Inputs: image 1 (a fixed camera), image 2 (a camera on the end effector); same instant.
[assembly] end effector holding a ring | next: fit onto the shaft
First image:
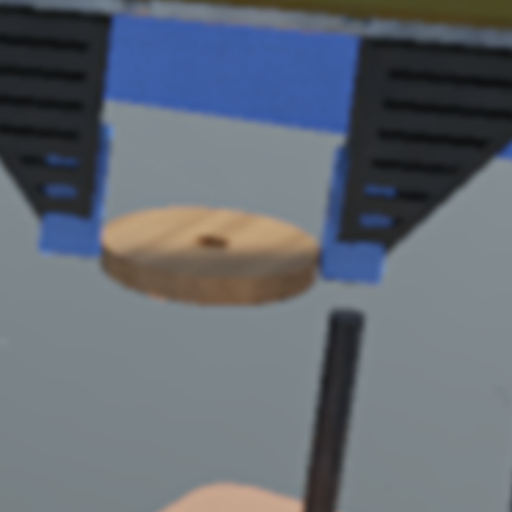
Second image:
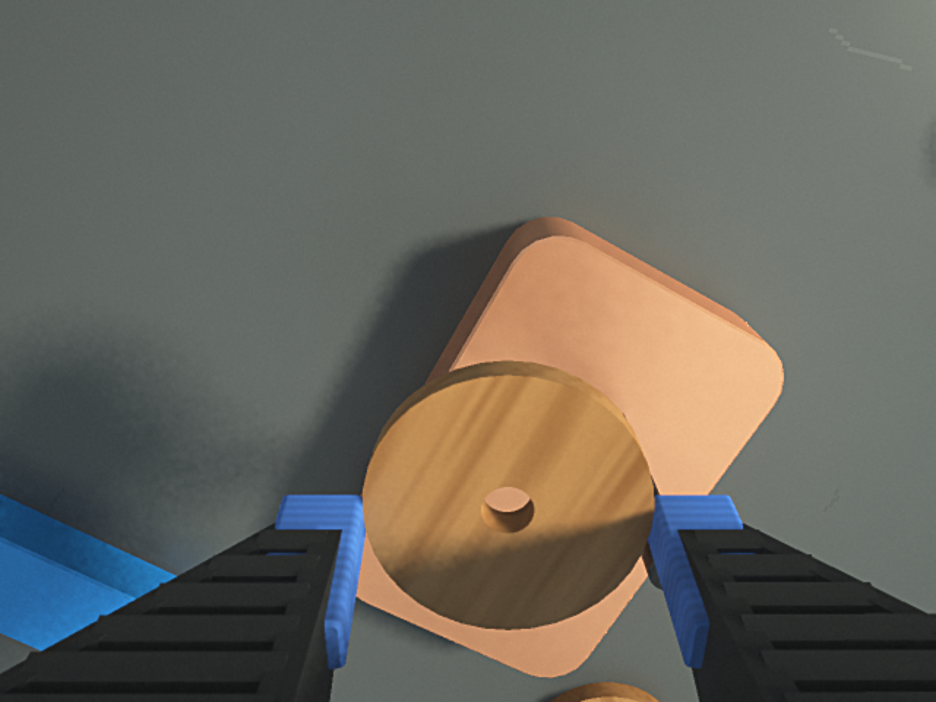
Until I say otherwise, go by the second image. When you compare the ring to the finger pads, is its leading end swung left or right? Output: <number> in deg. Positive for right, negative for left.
+2

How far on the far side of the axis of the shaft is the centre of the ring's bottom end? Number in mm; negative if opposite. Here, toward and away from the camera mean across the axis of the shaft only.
-19.5

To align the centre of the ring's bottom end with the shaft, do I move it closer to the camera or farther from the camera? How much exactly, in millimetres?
Farther, 19.5 mm

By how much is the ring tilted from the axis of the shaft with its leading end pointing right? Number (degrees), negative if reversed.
+2

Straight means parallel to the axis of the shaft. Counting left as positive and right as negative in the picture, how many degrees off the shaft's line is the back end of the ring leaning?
2°

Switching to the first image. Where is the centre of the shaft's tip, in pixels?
(347, 314)

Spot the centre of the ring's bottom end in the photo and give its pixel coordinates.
(207, 270)

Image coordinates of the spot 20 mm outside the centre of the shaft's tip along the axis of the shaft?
(364, 200)

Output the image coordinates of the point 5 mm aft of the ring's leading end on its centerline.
(209, 243)

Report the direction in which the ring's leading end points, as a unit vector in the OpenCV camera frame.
[-0.03, 0.92, 0.38]

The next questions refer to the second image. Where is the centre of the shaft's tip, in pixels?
(670, 572)

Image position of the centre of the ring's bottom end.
(506, 489)

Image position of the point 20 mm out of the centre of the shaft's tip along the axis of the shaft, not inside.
(710, 674)

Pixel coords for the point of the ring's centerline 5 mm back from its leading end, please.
(507, 509)

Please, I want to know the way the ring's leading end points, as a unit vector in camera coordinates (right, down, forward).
[0.02, -0.35, 0.94]

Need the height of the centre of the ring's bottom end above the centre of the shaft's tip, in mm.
0.7 mm

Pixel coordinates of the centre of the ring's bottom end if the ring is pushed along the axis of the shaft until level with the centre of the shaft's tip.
(506, 487)

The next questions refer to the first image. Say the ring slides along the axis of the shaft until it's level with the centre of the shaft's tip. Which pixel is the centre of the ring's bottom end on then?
(206, 274)

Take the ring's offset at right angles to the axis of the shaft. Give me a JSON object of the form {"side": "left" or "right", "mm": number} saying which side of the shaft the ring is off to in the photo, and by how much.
{"side": "left", "mm": 24.3}

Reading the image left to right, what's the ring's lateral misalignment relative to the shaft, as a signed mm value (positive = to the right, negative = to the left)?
-24.3 mm
